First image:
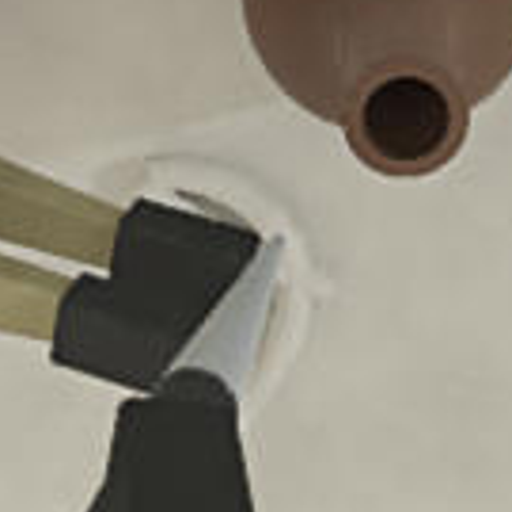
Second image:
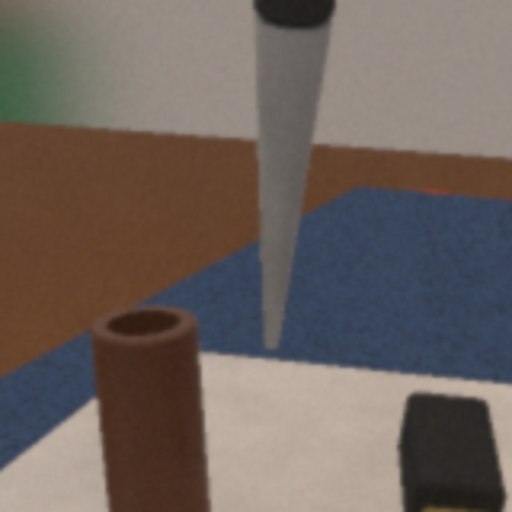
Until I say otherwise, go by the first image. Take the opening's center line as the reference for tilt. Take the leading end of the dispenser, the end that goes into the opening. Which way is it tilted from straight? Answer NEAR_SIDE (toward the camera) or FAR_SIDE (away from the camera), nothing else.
NEAR_SIDE

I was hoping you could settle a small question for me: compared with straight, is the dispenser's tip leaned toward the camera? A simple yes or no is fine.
Yes

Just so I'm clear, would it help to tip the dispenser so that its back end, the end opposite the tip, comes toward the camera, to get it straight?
Yes

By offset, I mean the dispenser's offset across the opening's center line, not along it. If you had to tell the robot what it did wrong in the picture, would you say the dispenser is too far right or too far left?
I'd say it's too far left.

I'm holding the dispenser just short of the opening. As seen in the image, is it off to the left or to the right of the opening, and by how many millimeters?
To the left, 14.7 mm

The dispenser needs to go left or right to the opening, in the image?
Right

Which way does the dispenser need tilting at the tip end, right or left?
Left

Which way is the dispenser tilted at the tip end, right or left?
Right

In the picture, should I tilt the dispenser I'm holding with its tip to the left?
Yes

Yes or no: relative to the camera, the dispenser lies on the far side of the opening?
Yes

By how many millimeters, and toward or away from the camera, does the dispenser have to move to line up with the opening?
14.6 mm toward the camera.

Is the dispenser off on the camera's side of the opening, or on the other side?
the other side
